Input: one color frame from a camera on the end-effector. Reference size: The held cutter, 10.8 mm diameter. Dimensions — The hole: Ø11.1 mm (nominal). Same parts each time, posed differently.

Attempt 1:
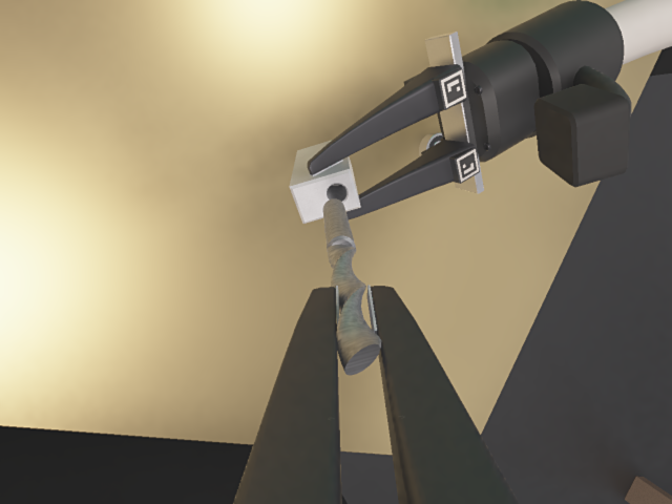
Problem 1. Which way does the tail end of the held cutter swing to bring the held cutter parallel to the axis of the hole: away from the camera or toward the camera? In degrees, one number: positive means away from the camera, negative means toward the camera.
5
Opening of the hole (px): (336, 193)

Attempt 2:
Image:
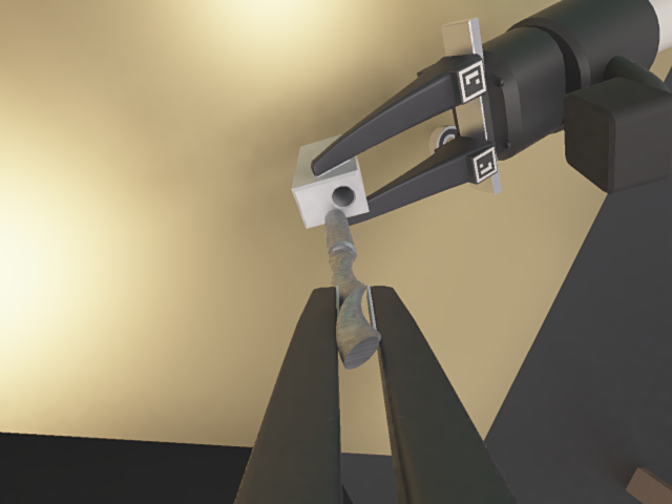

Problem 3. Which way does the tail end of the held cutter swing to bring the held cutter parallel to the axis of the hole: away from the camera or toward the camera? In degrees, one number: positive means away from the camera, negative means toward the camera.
10

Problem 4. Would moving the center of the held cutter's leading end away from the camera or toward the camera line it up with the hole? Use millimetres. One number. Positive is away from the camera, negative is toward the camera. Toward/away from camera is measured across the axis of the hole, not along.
-10
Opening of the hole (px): (343, 197)

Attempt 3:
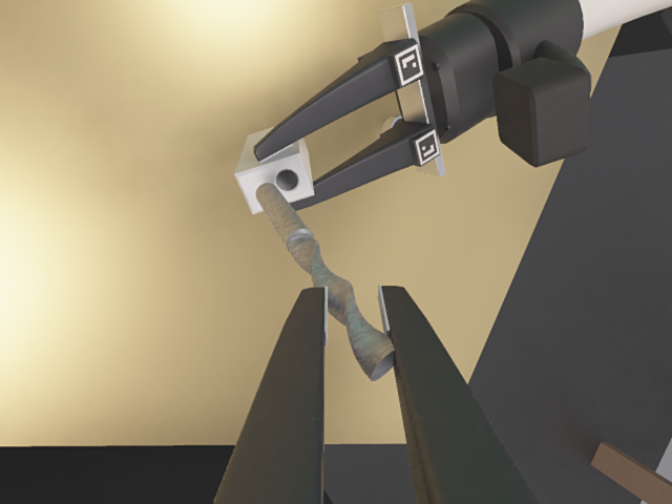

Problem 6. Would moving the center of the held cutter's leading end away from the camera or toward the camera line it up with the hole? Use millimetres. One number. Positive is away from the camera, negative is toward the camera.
-2
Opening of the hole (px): (287, 181)
